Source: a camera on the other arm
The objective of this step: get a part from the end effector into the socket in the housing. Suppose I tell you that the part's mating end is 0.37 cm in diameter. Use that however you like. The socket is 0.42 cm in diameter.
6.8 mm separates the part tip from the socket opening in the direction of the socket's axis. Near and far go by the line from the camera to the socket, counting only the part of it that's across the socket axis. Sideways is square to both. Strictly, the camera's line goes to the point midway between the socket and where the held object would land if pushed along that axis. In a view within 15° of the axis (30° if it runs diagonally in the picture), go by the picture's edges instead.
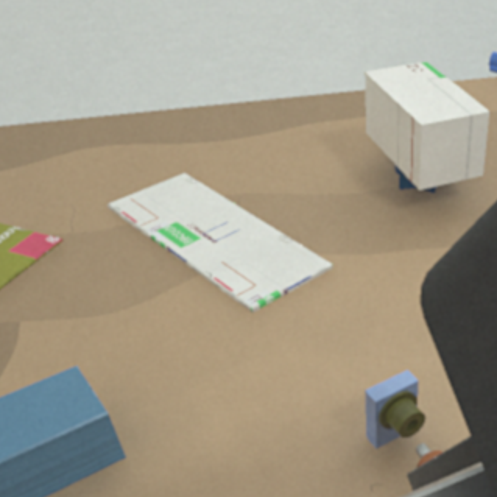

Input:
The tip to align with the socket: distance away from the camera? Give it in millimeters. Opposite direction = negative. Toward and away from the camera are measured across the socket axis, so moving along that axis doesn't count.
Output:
-1

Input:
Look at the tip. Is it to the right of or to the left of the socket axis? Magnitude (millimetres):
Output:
3 mm left
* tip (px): [420, 447]
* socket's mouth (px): [412, 425]
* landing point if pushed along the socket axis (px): [407, 432]
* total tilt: 7.4°
